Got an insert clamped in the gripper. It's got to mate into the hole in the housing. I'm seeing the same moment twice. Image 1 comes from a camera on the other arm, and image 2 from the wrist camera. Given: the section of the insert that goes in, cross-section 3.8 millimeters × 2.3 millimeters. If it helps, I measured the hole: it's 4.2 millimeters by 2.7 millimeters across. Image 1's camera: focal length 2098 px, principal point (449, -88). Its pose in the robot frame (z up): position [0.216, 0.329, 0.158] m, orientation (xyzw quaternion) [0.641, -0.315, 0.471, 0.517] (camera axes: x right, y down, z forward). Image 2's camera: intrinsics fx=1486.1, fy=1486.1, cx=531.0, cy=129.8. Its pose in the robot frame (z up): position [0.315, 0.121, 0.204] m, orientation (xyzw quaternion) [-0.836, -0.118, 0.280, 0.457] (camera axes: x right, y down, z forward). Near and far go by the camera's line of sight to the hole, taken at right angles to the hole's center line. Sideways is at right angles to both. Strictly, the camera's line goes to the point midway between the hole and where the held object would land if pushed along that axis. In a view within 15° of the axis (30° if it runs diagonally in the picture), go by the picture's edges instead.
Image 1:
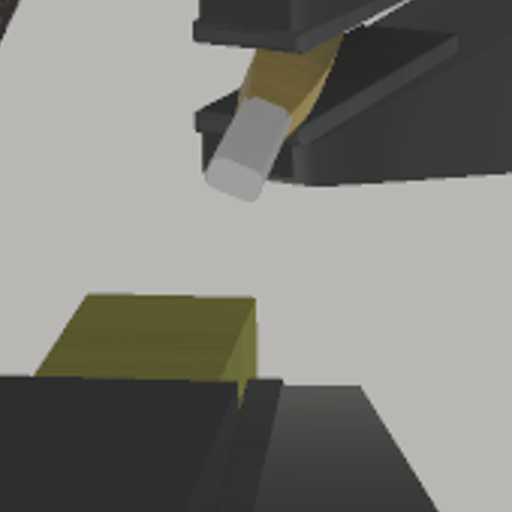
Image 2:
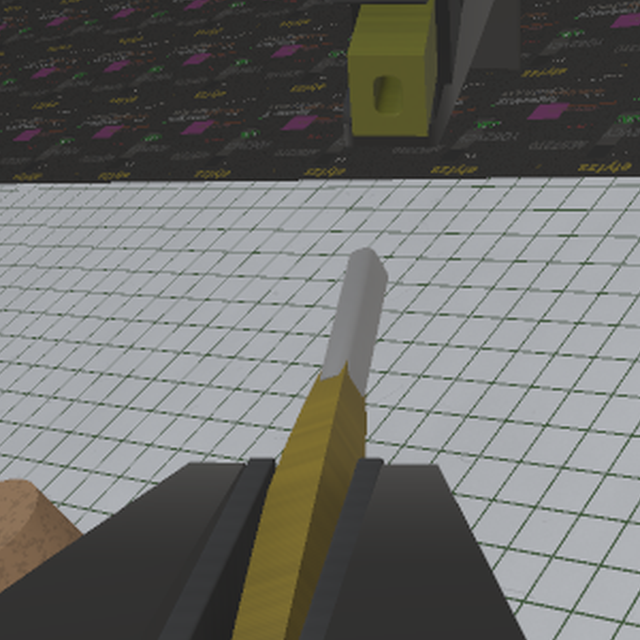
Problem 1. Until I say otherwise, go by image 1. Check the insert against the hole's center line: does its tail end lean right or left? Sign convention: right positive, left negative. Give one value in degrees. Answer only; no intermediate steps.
-1
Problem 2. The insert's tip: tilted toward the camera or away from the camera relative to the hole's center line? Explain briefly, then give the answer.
Tip at (234, 179)
30 mm back along its center line: (288, 68)
If it were straight, that would be at (298, 62)
The difference has a component of 10.9 px away from the camera
At about 12.21 px/mm, that's 10.9 / 12.21 = 0.9 mm
Its tail end leans asin(0.9 / 30) = 2° that way, so its tip points toward the camera
Final answer: toward
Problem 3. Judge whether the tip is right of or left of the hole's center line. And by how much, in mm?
left, 1.8 mm
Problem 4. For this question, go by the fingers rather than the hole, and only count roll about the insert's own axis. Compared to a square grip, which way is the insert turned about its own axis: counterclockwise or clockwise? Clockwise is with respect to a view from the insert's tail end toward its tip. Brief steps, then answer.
Across its tip, its midline runs from (207, 168) to (261, 190)
Square in the fingers, that would run from (205, 179) to (263, 179)
So it's rolled about 23° counterclockwise
Final answer: counterclockwise
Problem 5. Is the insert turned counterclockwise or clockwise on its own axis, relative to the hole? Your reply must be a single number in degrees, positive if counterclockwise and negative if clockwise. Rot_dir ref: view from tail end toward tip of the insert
23
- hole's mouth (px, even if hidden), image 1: (173, 362)
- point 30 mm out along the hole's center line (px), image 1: (263, 183)
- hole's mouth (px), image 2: (387, 96)
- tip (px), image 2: (369, 265)
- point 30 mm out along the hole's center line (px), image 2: (349, 270)
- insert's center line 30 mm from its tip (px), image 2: (308, 539)
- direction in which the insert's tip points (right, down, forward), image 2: [0.04, -0.51, 0.86]
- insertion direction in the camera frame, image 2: [0.02, -0.48, 0.88]
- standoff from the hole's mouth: 27.1 mm
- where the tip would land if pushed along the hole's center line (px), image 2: (400, 109)
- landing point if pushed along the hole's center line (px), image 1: (145, 340)
